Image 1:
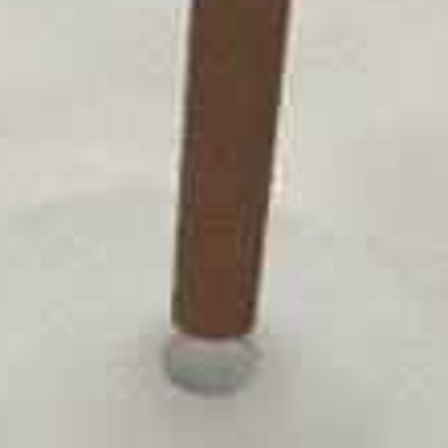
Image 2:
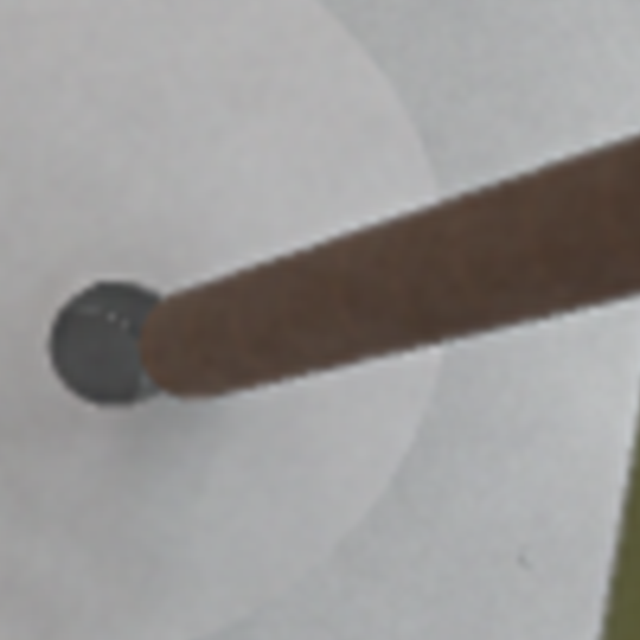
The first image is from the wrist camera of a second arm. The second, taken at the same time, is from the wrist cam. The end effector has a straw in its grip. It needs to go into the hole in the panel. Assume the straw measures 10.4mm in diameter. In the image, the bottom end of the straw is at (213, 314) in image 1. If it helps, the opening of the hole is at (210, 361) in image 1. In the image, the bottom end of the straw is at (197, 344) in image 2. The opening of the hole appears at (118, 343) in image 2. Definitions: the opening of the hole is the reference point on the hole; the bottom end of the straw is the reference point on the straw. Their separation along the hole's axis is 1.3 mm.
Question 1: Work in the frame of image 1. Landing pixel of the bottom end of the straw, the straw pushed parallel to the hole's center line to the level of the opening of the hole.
(213, 321)
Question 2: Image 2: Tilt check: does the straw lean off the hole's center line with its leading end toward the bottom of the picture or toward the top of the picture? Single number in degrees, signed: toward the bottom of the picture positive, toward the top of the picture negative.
-0.9
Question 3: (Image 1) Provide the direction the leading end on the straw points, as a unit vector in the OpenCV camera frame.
[-0.04, 0.70, 0.72]
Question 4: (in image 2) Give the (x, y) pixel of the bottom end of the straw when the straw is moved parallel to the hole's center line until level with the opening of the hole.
(193, 346)
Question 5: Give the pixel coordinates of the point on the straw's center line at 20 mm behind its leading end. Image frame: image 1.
(226, 172)
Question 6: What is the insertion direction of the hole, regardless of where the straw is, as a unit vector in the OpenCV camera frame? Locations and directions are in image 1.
[0.00, 0.61, 0.80]
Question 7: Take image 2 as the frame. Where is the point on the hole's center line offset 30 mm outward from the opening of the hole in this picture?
(198, 292)
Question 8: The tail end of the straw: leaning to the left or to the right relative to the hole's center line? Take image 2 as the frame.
Right
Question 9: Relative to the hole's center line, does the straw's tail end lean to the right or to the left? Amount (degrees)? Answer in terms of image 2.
7.2 degrees right
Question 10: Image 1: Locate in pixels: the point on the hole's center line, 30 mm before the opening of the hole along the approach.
(221, 164)
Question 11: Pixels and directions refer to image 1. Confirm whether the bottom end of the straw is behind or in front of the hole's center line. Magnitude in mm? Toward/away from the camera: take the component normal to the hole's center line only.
6.5 mm behind
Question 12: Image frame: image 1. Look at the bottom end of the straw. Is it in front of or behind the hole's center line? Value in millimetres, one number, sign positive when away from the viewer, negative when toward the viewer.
6.5
